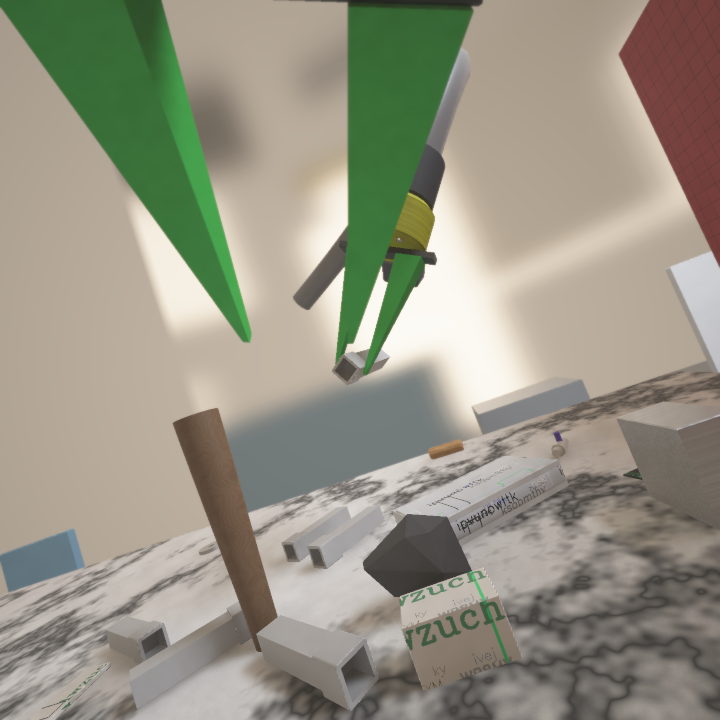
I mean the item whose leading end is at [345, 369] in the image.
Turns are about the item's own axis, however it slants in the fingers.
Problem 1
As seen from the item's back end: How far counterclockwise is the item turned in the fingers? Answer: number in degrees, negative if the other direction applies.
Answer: 26

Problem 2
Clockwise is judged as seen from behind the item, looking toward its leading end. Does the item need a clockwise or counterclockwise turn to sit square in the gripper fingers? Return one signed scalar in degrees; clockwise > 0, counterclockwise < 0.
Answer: 26

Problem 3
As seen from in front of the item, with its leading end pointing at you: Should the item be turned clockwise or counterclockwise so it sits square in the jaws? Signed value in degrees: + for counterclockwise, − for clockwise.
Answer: 26

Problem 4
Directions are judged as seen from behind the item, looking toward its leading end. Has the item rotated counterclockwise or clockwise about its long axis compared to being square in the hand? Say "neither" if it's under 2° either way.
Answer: counterclockwise
